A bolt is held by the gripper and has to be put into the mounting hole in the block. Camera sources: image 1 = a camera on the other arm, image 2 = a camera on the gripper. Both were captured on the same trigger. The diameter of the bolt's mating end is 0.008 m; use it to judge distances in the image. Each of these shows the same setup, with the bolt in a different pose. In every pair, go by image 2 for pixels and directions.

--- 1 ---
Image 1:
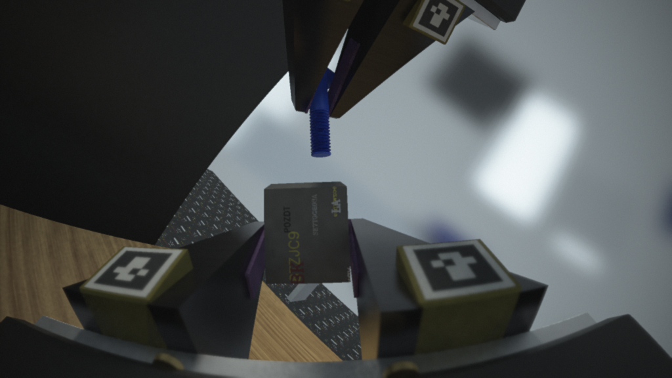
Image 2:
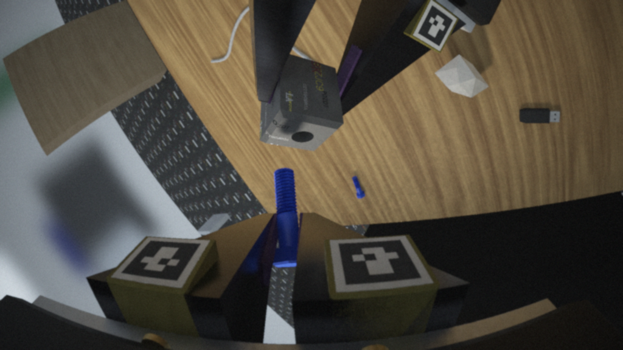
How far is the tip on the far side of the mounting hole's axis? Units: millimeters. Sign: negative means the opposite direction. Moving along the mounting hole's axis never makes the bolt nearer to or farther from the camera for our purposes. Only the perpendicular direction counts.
+3.3

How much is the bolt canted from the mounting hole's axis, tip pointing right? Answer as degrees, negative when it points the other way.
-2

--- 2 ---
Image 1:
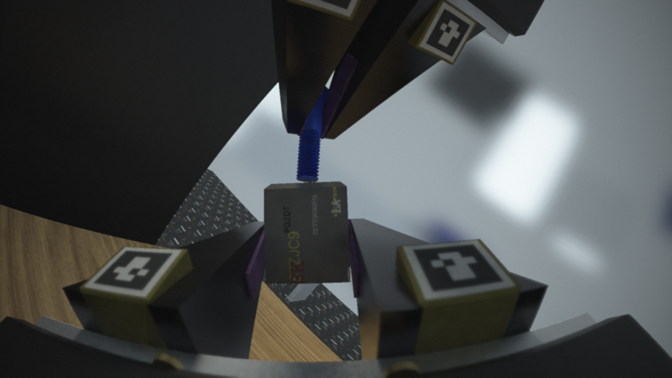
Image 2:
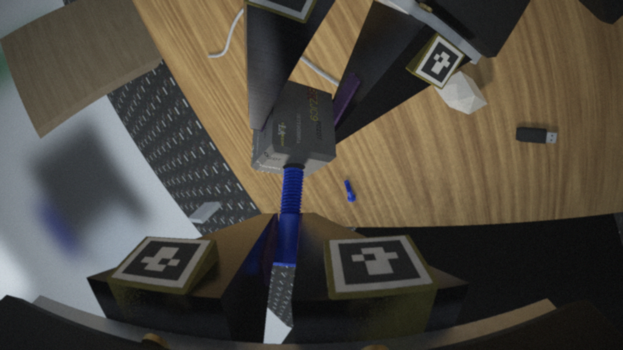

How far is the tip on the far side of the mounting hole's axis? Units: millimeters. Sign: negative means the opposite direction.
-2.3

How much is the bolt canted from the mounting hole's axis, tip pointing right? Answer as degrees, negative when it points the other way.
+5

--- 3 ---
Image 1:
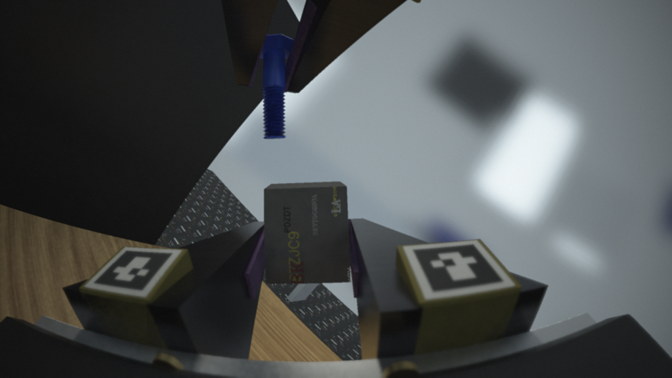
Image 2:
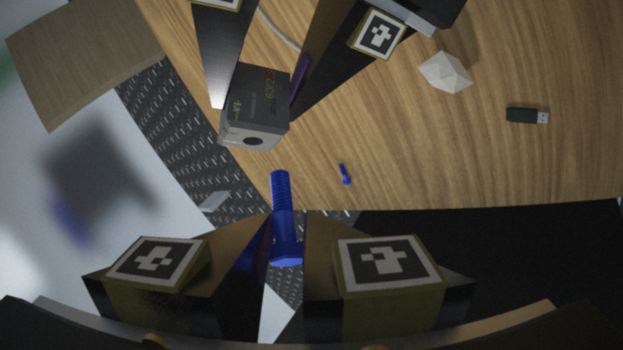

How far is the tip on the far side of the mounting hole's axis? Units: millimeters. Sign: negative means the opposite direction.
-4.9

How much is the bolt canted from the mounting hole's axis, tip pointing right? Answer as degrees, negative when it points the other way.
-4

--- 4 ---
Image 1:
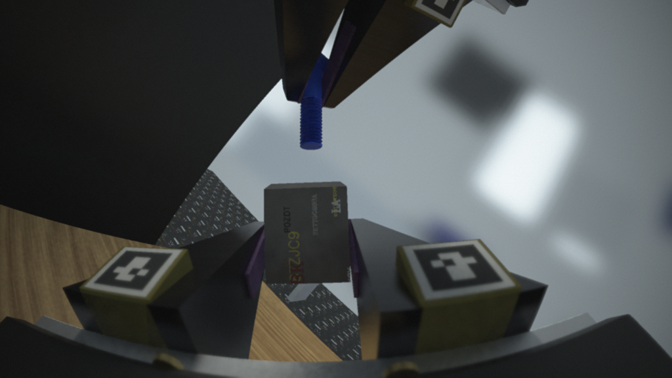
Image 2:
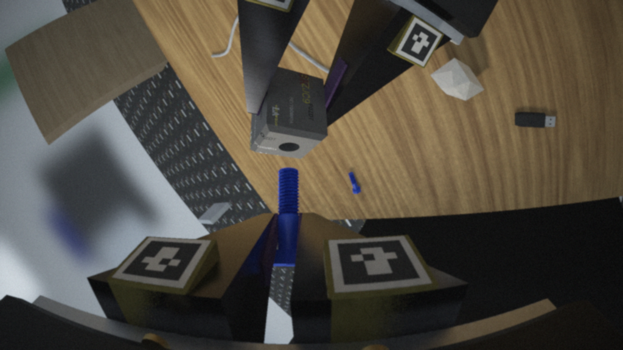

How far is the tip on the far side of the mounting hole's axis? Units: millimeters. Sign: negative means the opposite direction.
-6.6

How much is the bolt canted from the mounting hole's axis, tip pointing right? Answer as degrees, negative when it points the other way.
+1

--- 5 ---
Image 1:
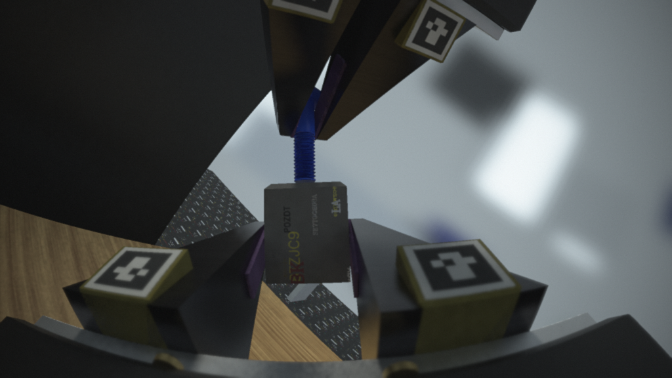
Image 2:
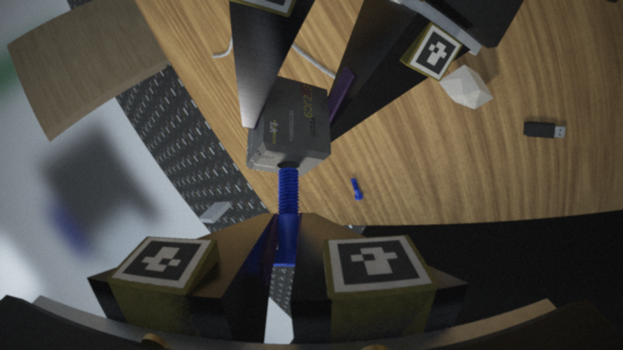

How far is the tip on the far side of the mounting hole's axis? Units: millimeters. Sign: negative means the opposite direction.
0.0

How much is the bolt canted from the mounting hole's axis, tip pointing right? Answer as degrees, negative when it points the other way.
0
